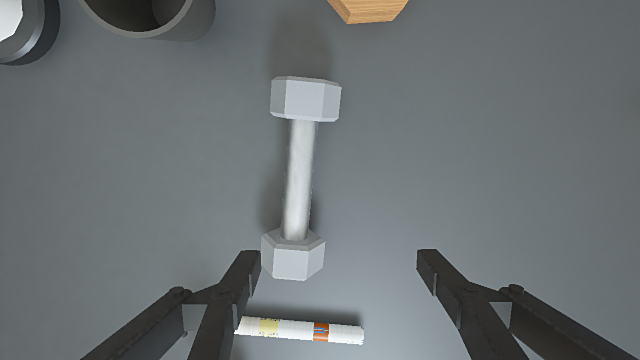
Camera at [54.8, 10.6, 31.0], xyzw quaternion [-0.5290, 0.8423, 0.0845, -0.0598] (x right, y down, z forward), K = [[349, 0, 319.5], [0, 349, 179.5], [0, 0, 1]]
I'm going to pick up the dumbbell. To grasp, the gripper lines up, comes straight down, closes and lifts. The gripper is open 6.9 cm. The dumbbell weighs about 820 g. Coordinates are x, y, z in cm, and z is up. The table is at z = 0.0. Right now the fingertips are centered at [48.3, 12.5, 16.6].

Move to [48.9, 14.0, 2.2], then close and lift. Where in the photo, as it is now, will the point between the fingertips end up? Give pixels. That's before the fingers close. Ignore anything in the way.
[309, 188]

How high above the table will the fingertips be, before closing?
2.2 cm

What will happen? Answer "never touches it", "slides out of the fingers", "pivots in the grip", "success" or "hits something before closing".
success
